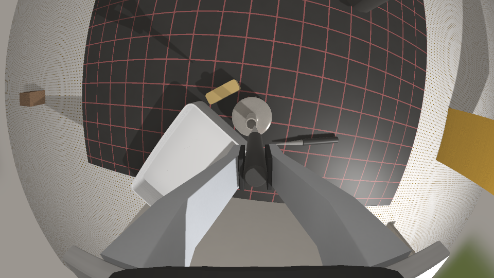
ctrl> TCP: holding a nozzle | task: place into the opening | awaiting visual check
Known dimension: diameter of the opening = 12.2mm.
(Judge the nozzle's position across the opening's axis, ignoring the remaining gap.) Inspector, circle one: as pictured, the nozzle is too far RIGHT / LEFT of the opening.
Right
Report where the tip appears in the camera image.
[254, 126]
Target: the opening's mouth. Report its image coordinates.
[251, 124]
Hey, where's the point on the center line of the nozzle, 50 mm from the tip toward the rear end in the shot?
[254, 138]
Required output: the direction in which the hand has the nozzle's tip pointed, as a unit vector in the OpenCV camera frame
[0.04, -0.27, 0.96]
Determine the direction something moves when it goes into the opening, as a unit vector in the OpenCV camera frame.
[0.04, -0.27, 0.96]
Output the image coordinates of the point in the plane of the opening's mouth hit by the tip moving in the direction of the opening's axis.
[254, 121]
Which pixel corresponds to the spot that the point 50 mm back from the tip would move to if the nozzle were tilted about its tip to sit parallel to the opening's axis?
[254, 138]
